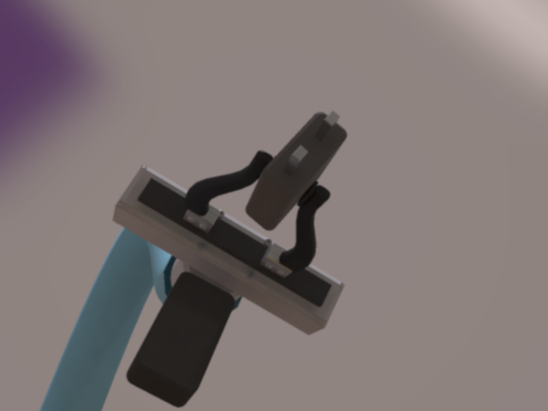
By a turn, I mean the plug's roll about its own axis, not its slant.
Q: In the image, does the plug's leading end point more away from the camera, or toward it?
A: Toward
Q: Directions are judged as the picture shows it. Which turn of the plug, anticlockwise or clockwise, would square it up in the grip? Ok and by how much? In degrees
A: 12 degrees anticlockwise
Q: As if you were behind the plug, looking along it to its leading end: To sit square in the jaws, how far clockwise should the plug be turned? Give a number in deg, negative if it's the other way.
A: 12
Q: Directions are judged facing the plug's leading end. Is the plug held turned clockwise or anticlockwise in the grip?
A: Clockwise
